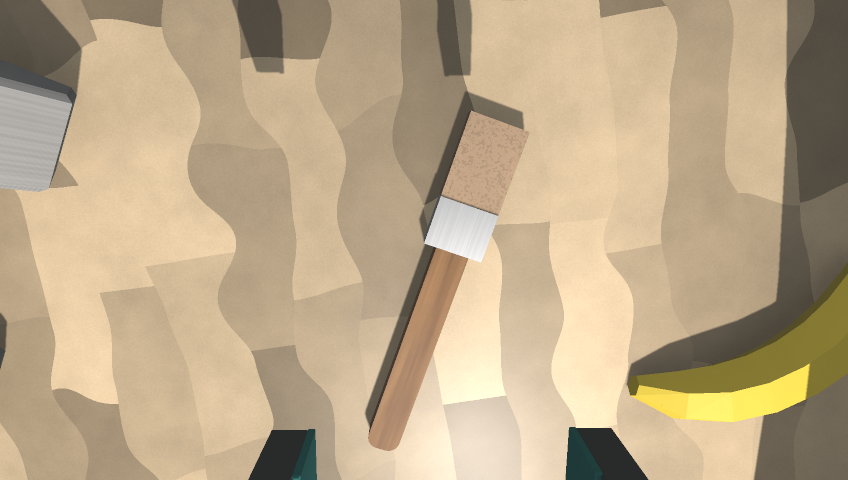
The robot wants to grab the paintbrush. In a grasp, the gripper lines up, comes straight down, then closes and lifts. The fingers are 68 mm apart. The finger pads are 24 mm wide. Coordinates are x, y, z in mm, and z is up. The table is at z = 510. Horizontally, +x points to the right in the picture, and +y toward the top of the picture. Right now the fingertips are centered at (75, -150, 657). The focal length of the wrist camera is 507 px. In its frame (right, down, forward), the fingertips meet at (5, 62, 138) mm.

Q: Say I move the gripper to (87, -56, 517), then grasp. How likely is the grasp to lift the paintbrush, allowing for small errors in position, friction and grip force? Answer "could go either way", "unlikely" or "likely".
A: unlikely

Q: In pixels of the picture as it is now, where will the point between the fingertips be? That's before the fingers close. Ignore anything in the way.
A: (447, 129)

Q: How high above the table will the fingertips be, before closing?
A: 7 mm

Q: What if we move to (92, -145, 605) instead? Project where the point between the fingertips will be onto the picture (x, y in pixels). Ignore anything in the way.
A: (477, 365)
